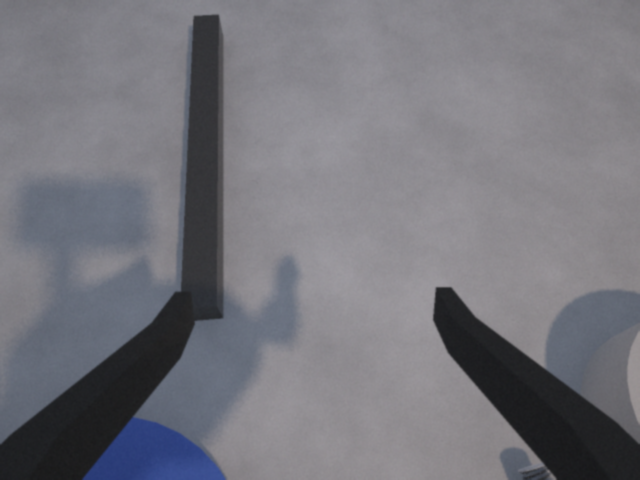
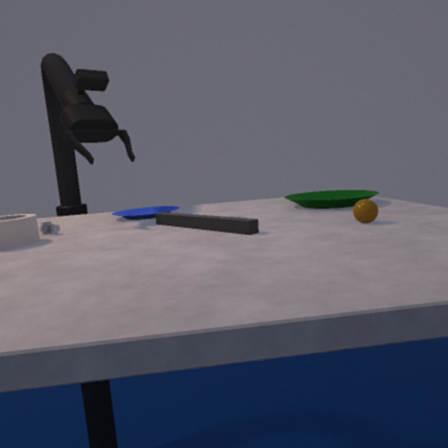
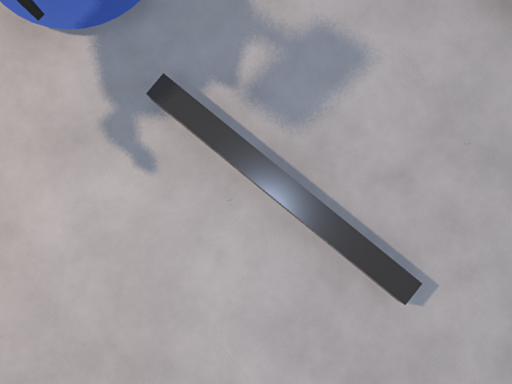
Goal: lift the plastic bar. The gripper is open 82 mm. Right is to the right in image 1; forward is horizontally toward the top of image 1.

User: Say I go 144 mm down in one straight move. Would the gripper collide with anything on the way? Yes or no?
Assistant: Yes
